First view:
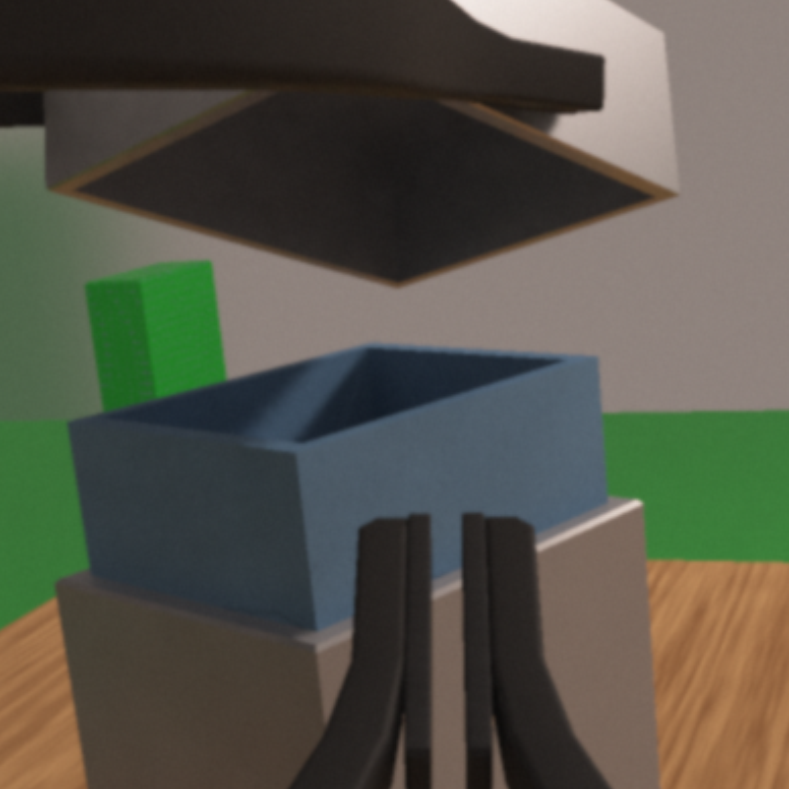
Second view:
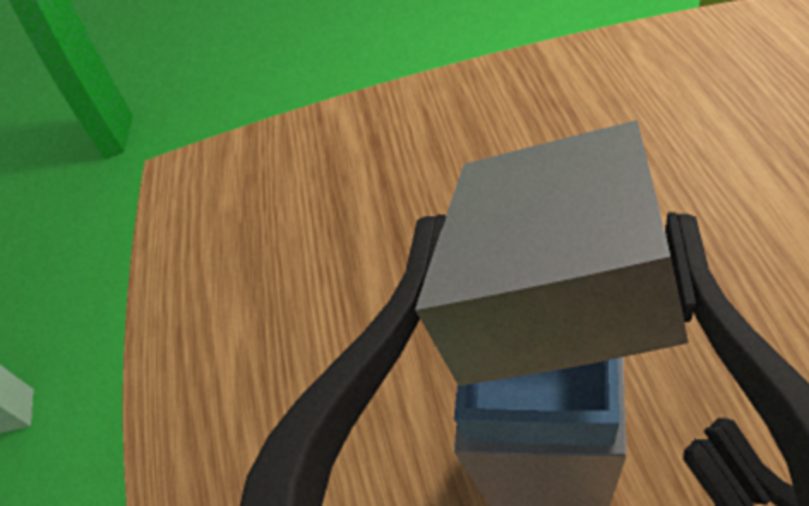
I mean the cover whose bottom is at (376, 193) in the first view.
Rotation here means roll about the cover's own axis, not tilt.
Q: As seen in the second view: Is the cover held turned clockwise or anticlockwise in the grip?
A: clockwise

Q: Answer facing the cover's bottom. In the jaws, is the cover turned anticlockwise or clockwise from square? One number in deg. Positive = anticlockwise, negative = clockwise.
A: 2

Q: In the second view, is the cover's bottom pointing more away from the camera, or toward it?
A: away
